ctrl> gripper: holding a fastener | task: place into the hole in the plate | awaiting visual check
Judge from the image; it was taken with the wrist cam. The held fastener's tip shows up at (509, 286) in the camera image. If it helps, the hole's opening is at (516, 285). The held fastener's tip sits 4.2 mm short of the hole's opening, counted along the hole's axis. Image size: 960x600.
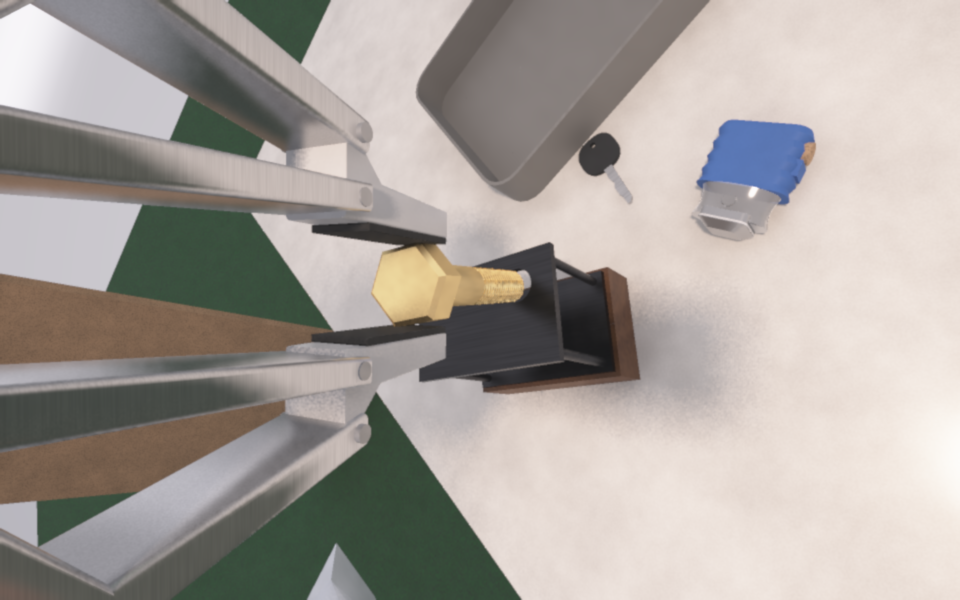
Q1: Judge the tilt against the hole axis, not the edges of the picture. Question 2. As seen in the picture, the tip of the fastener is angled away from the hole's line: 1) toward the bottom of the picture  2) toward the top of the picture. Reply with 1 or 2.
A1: 2

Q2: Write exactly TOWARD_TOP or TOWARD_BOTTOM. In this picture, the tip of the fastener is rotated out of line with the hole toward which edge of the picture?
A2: TOWARD_TOP

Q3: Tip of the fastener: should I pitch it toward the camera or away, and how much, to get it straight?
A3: Toward, 18°

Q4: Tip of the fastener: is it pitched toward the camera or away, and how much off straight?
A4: Away, 18°

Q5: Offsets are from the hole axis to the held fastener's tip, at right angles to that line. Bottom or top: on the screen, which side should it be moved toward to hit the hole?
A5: top
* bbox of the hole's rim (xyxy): [502, 268, 530, 302]
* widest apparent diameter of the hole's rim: 34 px
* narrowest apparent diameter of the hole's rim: 27 px
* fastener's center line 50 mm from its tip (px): (465, 285)
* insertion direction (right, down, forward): [0.62, 0.19, 0.76]
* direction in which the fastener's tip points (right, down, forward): [0.41, -0.02, 0.91]
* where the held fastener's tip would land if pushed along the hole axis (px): (514, 288)
